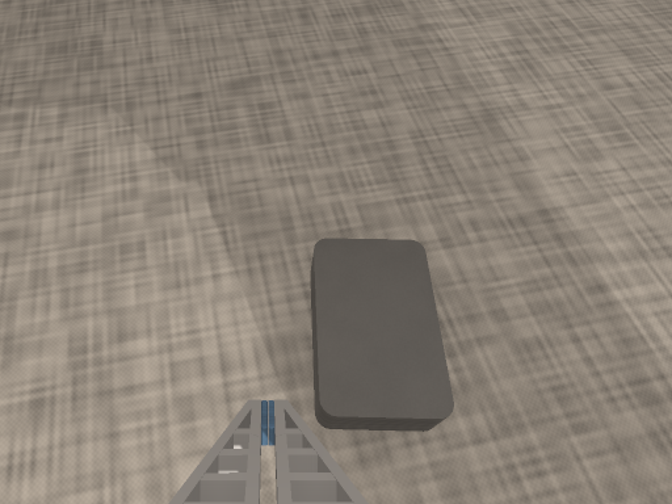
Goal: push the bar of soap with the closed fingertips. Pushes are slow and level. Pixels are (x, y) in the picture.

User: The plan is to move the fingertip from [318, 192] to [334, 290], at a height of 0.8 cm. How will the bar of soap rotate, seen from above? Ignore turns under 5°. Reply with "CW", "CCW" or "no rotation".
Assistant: CCW
